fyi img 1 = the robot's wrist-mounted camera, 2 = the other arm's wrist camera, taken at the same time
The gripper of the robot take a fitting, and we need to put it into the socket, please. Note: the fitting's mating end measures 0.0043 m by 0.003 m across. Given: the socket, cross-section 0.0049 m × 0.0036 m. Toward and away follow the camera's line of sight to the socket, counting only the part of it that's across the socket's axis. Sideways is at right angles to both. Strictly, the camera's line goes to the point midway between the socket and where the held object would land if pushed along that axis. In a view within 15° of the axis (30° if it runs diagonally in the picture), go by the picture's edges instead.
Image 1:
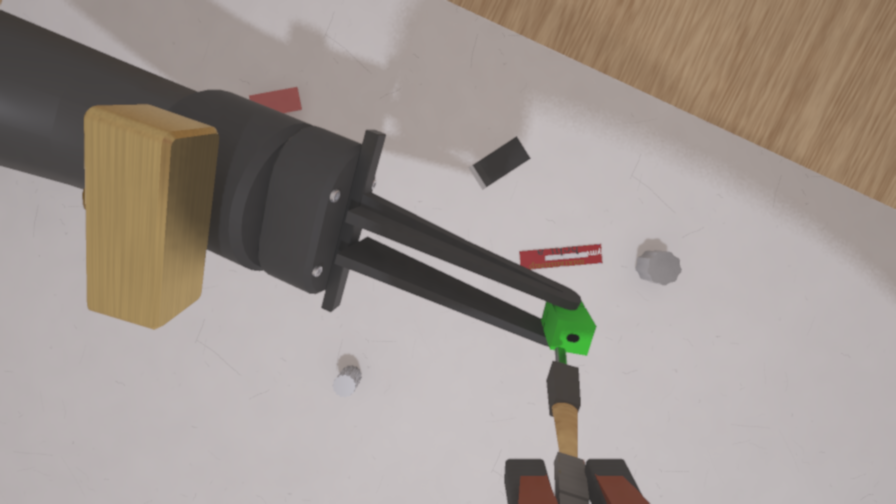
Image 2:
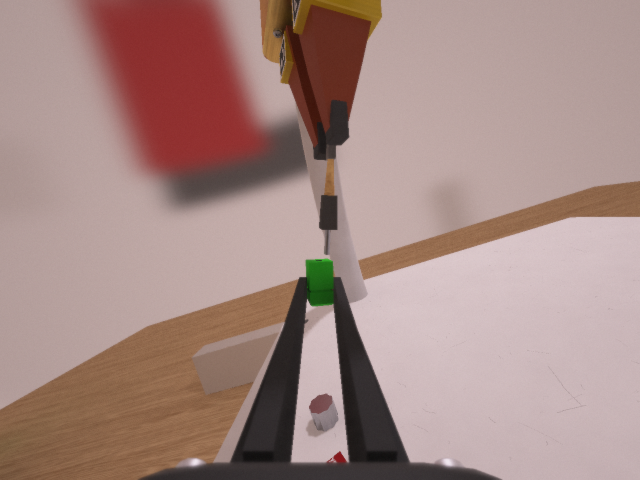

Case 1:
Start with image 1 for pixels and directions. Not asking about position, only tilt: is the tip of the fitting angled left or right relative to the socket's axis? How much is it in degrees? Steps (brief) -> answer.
Tip at [560, 350]
50 mm back along its center line: [568, 462]
If it were straight, that would be at [601, 463]
The difference has a component of 29.7 px left
At about 4.02 px/mm, that's 29.7 / 4.02 = 7.4 mm
Its tail end leans asin(7.4 / 50) = 9° that way, so its tip points right
Answer: right, 9°
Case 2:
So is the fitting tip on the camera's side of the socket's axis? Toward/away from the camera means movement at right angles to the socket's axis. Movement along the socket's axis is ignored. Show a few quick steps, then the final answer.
Image 1: tip at [560, 350], socket at [572, 338]
Image 2: tip at [326, 254], socket at [318, 260]
Let g be the gap along the axis, d the offset away from image 1's camera, and s the offset to the right in image 1
s ≈ -6.0 mm
In image 1 it looks 2.6 mm out along the axis: 0.56 g + 0.83 d + 0.03 s = 2.6
In image 2 it looks 3.3 mm out along the axis: 0.99 g + 0.08 d + 0.09 s = 3.3
Solving: g = 3.8 mm, d = 0.8 mm
Answer: no
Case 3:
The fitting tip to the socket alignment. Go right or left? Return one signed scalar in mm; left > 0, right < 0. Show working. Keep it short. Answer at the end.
Tip at [560, 350], socket at [572, 338]
Gap along the axis ≈ 3.8 mm
Pushed straight in, it lands at [558, 344]
Its miss has a component of 16.1 px left
Scale that way ≈ 2.69 px/mm
Offset = 16.1 / 2.69 = 6.0 mm
Answer: -6.0
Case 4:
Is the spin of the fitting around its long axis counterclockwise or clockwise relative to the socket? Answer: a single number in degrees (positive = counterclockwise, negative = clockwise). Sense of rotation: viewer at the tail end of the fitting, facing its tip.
-1
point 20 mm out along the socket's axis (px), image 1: [587, 370]
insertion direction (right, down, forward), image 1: [0.07, -0.33, 0.94]
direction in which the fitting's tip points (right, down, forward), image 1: [0.22, -0.34, 0.92]
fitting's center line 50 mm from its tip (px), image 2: [330, 158]
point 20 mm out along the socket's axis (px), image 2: [317, 224]
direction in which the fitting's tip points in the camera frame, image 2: [-0.03, 0.98, 0.17]
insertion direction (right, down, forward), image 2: [0.03, 1.00, 0.03]
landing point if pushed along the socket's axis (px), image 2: [327, 261]
